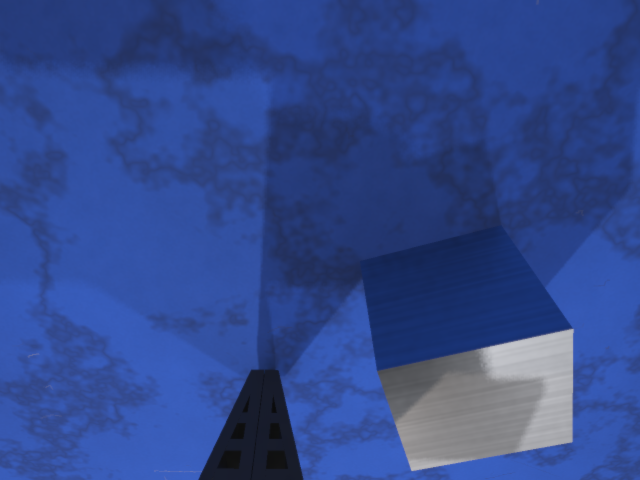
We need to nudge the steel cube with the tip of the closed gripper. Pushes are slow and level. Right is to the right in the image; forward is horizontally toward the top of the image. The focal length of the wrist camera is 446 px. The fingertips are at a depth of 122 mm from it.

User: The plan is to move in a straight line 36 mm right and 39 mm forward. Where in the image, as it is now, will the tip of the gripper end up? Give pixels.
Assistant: [414, 268]

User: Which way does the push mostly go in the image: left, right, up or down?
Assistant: right

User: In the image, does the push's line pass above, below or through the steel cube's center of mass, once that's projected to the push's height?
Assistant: Above it

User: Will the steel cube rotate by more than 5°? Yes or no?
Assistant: Yes
